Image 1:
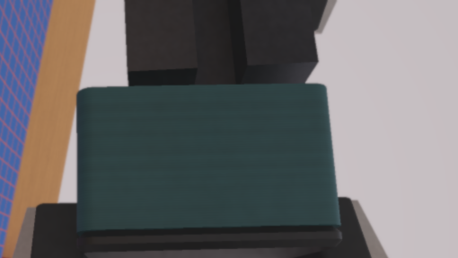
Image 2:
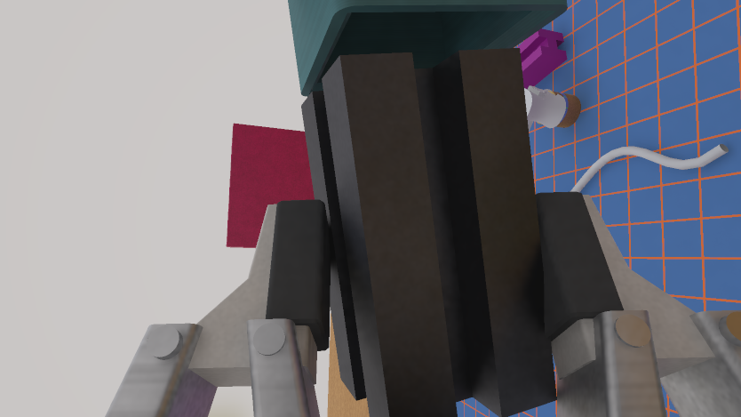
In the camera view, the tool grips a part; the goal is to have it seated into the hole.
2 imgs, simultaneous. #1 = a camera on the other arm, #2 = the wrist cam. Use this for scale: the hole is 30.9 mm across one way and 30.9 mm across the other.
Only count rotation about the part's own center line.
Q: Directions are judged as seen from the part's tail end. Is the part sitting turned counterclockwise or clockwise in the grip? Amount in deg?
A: clockwise, 18.6 deg
